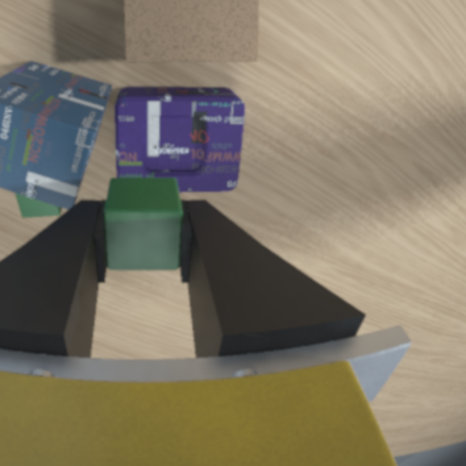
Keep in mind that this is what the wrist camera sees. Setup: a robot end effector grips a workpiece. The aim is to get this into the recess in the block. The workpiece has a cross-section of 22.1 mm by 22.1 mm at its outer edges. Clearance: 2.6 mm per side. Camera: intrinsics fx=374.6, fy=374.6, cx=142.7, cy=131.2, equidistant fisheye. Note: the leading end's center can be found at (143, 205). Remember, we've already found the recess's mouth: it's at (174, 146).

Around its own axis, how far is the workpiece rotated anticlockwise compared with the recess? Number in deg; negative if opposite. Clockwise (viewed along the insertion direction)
0
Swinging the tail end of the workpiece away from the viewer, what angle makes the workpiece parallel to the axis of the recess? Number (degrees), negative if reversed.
0
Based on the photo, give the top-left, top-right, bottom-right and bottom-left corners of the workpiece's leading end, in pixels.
(111, 178), (175, 178), (172, 231), (113, 231)
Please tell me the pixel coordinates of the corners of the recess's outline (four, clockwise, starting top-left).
(145, 118), (205, 118), (201, 172), (145, 173)
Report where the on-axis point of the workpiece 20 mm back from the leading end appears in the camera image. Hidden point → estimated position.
(143, 240)
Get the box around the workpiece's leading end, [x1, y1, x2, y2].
[111, 178, 175, 231]
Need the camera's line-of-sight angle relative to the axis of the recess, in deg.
22 degrees
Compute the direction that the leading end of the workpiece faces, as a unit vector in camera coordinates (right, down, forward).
[0.00, -0.33, 0.95]
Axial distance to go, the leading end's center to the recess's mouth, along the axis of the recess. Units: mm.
51.8 mm
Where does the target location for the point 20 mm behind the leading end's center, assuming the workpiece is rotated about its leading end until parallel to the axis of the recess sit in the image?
(143, 240)
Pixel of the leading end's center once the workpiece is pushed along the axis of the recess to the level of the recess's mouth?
(143, 149)
